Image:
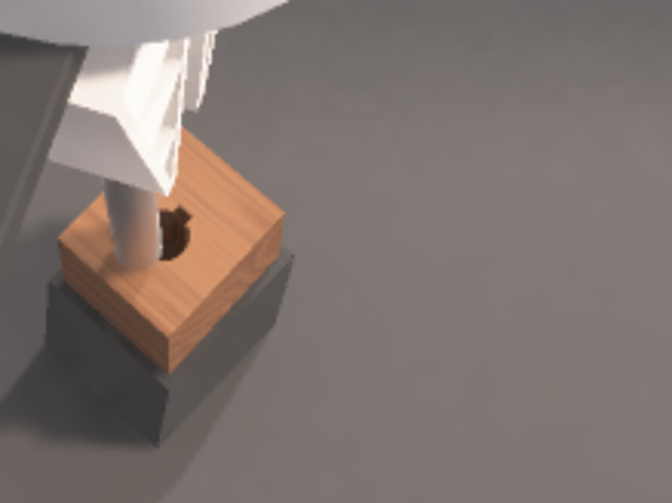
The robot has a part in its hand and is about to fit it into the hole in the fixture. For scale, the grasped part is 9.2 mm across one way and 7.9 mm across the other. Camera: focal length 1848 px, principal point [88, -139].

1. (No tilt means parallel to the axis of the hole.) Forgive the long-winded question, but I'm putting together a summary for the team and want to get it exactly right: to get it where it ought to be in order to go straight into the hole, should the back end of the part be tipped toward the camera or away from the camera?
Away
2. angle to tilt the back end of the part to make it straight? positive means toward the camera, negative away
-5°
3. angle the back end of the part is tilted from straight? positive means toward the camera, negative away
+5°
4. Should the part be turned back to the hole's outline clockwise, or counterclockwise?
clockwise
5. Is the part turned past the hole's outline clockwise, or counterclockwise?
counterclockwise
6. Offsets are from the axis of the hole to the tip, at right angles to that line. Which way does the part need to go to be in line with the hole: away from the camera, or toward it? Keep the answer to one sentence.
It needs to go away from the camera.
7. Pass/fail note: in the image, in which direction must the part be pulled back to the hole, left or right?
Right
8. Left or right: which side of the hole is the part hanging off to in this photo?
left
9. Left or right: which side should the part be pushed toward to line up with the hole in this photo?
right
